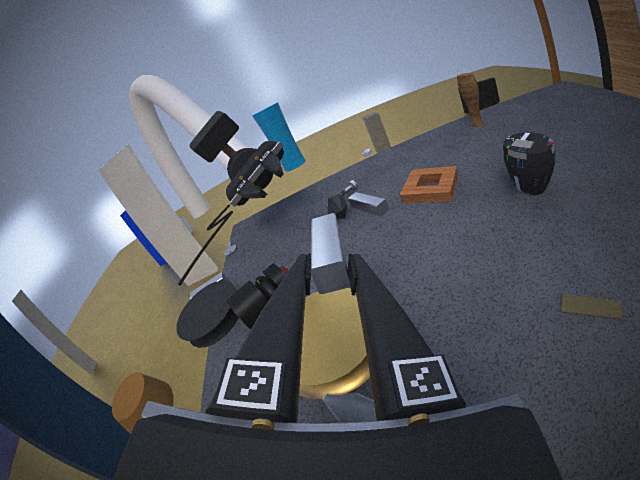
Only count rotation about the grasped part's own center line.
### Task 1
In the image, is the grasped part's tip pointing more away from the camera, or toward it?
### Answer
Away
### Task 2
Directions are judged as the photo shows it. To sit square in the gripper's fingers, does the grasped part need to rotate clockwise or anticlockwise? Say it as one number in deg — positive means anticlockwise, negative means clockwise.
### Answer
-16.9
